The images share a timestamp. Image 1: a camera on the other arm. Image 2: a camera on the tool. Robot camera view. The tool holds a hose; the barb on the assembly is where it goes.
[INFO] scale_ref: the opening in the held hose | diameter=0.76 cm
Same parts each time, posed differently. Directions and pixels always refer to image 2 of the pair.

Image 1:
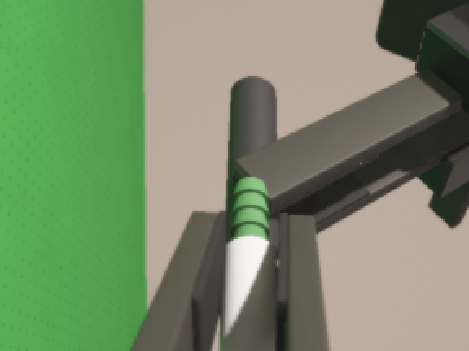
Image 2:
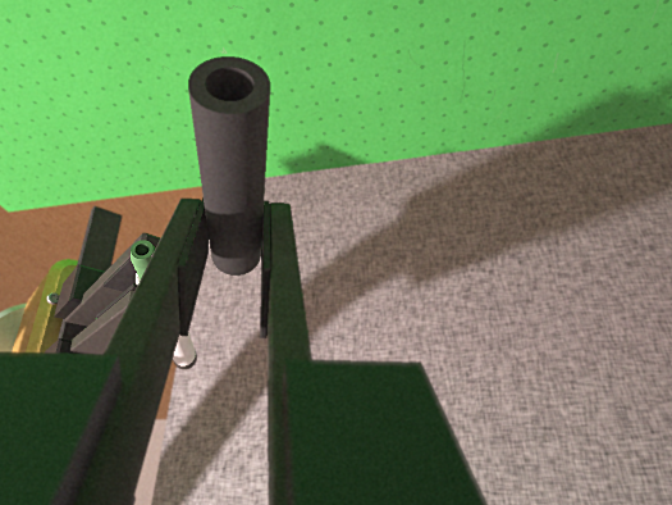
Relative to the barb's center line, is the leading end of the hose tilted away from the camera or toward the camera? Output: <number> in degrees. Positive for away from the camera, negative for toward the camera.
0
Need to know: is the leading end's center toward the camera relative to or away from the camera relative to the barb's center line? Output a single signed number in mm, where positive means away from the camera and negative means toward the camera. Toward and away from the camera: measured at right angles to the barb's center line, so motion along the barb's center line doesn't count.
-7
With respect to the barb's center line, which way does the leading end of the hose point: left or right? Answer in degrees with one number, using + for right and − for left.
0
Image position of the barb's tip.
(142, 249)

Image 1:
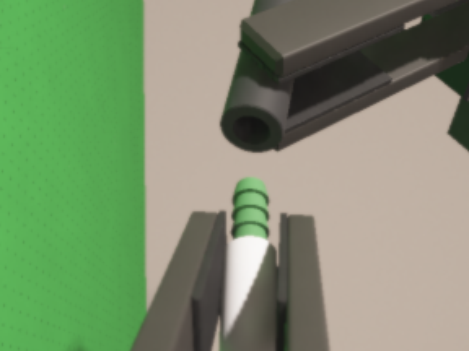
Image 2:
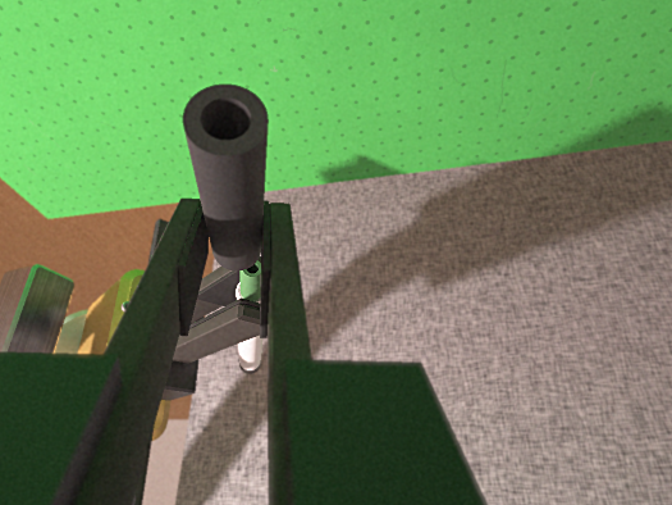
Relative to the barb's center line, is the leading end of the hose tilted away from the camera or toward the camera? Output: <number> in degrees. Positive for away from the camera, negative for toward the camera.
9
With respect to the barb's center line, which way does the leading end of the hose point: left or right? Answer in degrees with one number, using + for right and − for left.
1
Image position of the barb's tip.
(252, 267)

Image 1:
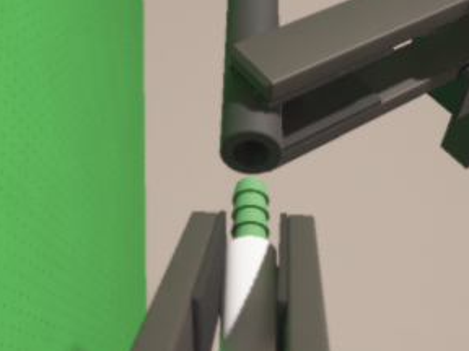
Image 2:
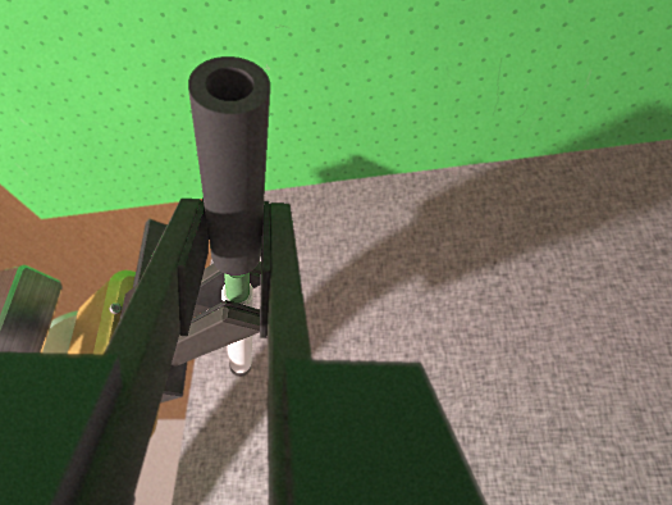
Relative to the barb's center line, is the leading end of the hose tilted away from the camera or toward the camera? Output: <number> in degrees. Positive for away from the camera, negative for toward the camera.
0
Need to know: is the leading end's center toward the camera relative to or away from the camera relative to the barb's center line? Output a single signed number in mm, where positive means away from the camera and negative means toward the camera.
0
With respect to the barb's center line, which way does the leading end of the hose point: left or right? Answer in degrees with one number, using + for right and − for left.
0
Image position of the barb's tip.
(236, 269)
